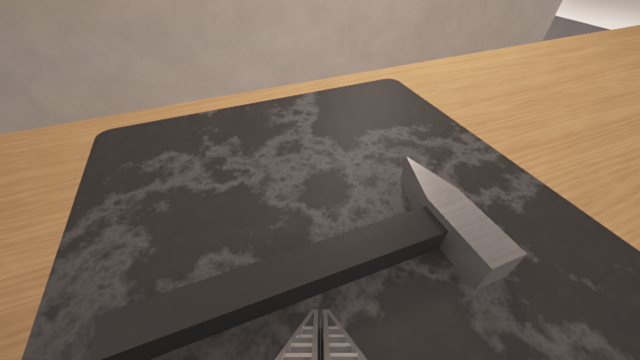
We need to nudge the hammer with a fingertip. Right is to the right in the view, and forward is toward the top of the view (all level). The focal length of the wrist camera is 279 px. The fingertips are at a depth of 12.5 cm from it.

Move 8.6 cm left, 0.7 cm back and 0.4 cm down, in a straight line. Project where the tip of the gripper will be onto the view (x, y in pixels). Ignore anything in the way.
(127, 347)

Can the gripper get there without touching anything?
No

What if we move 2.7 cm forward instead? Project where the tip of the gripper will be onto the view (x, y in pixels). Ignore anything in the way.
(320, 272)

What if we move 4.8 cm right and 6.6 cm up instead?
(490, 242)

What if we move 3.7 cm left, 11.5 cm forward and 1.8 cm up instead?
(268, 143)

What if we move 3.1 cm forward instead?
(320, 265)
